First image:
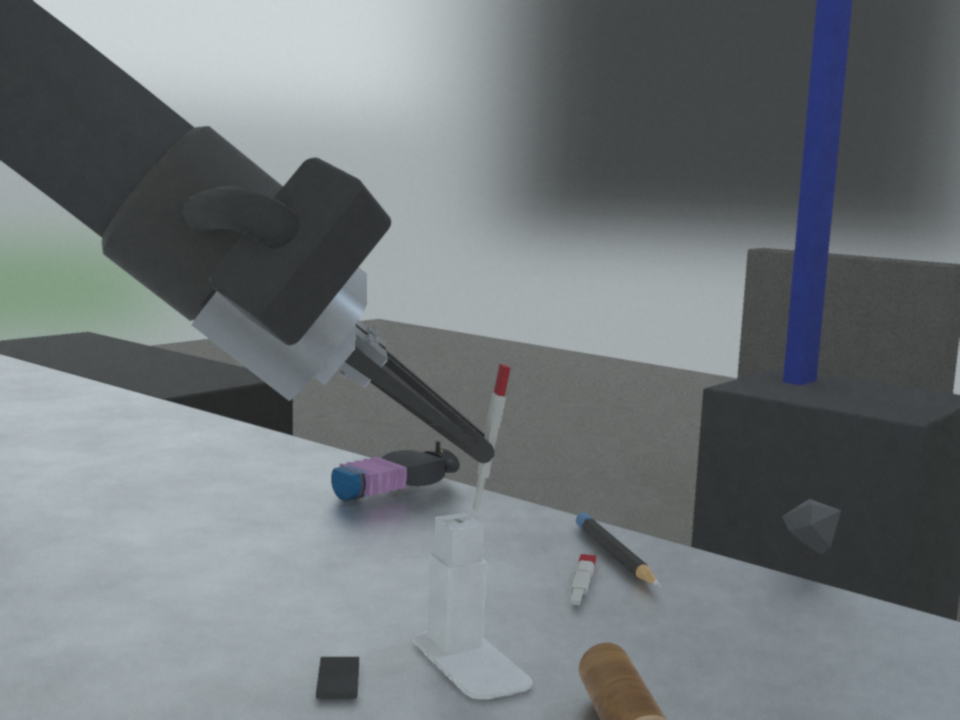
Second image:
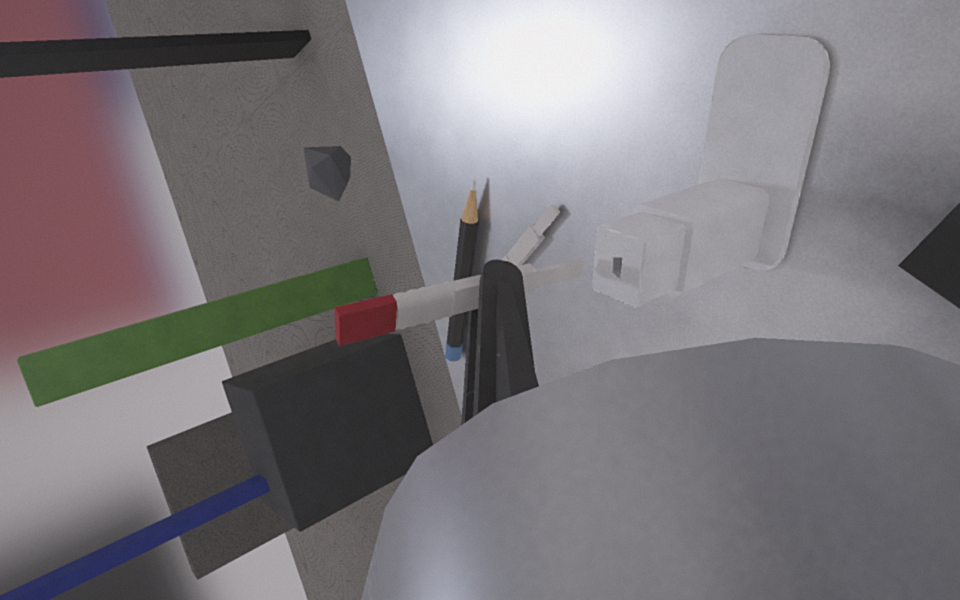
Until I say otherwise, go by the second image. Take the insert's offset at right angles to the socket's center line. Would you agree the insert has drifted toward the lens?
No
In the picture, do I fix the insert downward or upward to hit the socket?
Fix it downward in the picture.
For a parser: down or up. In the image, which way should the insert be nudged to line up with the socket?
down
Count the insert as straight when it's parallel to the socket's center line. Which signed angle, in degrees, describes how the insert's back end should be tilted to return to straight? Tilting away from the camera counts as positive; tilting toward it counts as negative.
-8°
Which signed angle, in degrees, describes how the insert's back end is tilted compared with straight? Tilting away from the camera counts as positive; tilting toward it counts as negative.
+8°
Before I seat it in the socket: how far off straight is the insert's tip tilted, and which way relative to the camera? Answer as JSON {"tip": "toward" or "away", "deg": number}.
{"tip": "toward", "deg": 8}
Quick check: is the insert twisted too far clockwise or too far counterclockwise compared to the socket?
clockwise
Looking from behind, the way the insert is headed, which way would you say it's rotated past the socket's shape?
Clockwise.
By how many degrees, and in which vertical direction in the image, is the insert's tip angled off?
6° down
